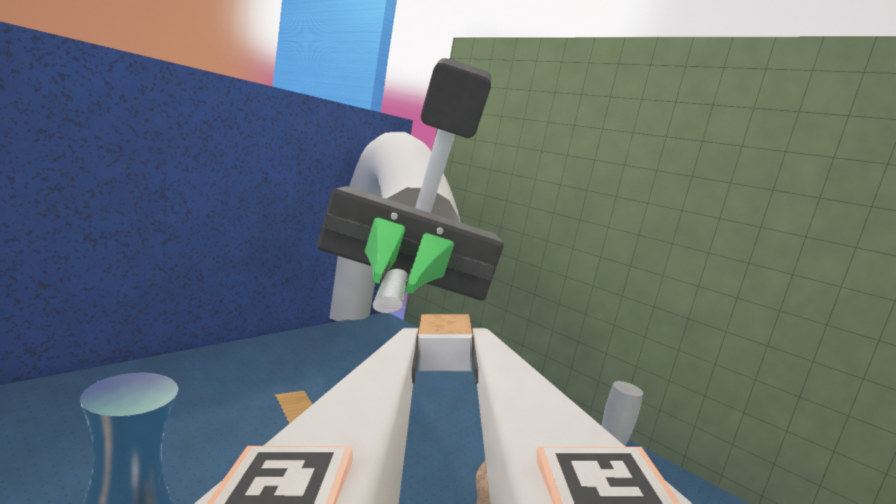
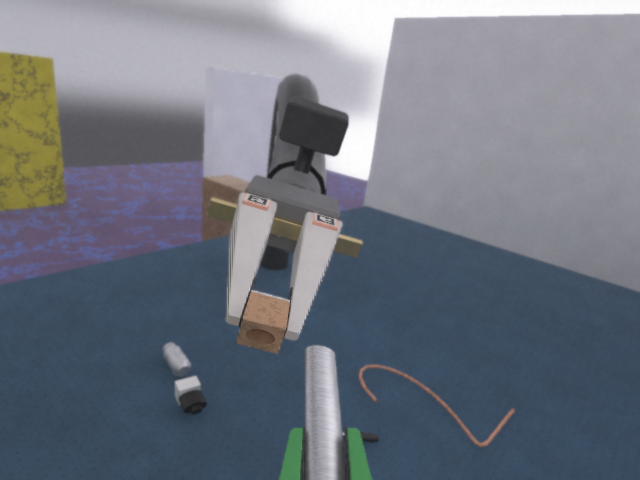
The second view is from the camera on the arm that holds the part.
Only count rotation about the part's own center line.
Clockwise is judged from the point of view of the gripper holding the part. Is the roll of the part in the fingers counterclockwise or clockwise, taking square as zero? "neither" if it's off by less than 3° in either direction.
clockwise
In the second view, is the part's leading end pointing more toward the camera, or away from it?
away
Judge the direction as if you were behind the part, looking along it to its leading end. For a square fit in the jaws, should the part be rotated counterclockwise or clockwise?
counterclockwise
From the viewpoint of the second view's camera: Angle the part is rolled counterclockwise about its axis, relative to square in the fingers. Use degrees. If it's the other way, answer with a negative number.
-20
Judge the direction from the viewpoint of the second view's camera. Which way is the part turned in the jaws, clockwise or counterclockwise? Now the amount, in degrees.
clockwise, 20°
